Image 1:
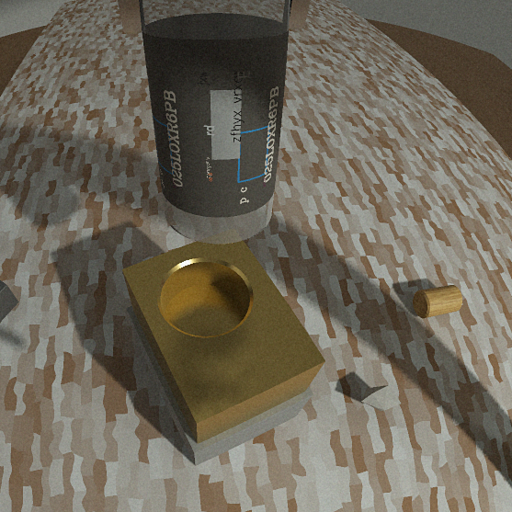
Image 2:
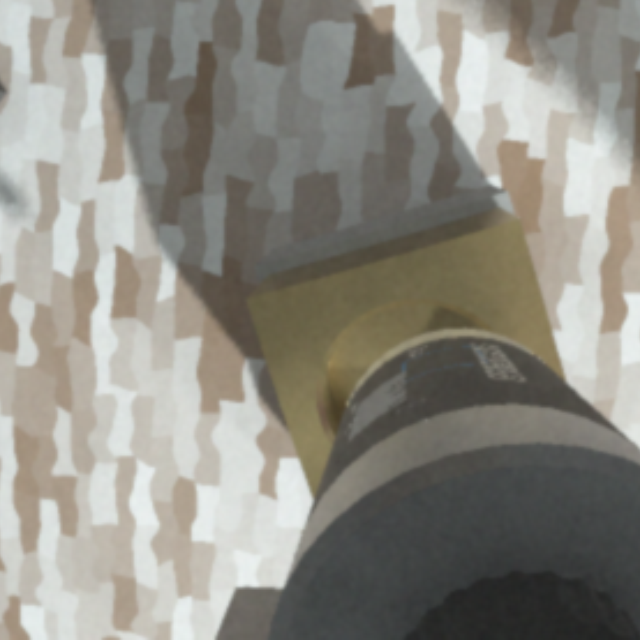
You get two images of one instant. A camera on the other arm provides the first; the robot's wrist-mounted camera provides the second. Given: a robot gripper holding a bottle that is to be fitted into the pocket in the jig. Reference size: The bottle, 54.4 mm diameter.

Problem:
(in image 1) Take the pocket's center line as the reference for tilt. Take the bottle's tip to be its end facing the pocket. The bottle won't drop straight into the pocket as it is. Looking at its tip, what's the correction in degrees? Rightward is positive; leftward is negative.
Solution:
-2°
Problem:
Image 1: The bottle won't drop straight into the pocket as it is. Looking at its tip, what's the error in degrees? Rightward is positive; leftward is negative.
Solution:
+2°
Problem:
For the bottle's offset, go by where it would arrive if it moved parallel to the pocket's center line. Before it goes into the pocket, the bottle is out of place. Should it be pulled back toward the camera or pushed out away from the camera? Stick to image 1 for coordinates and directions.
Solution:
Pulled back
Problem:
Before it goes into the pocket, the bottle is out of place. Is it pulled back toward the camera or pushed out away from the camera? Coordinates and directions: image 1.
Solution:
Pushed out
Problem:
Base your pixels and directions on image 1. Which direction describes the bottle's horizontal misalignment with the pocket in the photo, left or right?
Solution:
Right
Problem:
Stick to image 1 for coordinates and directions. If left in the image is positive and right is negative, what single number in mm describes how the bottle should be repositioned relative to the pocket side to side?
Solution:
+6 mm
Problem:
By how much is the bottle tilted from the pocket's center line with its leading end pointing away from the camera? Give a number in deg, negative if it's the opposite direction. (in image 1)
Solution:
-5
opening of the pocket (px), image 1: (205, 294)
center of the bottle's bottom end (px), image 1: (218, 210)
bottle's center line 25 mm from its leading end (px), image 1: (217, 170)
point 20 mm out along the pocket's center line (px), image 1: (205, 276)
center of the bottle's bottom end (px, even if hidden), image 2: (458, 441)
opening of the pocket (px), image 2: (417, 397)
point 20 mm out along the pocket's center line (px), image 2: (419, 416)
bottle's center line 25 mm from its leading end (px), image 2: (464, 468)
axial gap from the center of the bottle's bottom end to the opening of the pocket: 65 mm
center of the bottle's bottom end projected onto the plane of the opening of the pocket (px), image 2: (443, 373)
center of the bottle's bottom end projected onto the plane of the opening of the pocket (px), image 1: (214, 284)
